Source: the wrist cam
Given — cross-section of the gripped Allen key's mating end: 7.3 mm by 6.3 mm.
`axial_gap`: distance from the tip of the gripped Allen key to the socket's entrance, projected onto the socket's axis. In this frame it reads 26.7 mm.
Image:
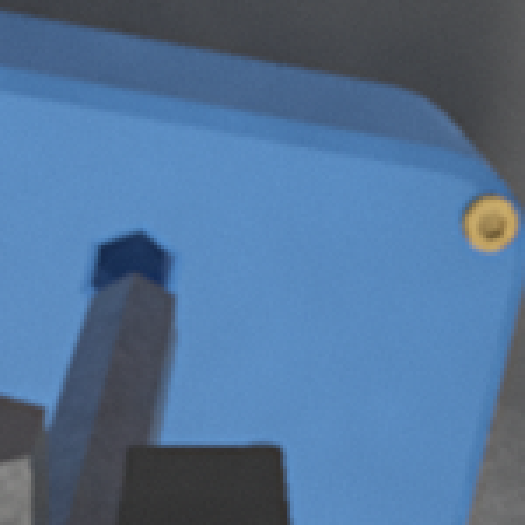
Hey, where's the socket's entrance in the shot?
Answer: (132, 274)

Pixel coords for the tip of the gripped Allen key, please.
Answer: (135, 316)

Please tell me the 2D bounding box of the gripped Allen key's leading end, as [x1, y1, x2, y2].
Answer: [98, 278, 172, 354]

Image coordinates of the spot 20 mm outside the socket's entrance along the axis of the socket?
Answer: (138, 359)

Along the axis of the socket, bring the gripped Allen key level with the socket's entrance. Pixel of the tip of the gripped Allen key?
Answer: (128, 209)

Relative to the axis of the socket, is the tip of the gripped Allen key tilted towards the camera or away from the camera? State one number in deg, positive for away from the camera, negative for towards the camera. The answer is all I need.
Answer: -1

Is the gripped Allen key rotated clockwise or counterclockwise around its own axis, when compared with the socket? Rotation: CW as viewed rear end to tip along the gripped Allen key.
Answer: Counterclockwise

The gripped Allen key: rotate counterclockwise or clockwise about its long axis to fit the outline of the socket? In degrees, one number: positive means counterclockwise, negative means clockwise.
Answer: -12

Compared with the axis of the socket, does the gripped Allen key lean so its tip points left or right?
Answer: Right

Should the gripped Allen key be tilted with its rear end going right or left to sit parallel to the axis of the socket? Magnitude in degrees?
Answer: 7° right

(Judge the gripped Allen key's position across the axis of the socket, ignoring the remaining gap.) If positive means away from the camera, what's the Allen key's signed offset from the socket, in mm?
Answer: -6.0 mm

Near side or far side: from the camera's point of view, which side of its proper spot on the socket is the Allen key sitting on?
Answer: Near side

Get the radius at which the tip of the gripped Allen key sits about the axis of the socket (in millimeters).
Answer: 6.0
